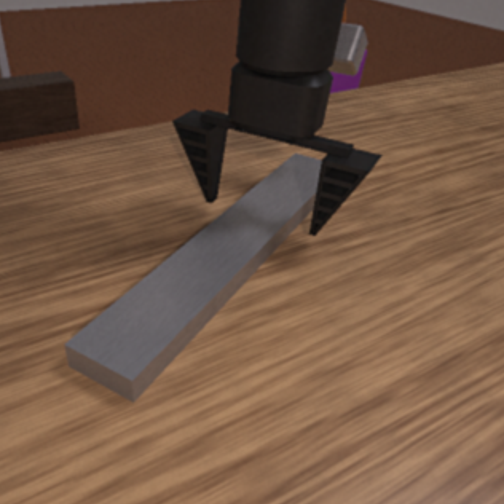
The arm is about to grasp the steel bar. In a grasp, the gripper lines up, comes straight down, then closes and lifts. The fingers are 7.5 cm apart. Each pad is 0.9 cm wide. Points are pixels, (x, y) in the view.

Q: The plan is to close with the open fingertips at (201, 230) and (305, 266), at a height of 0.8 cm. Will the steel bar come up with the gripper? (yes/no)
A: yes
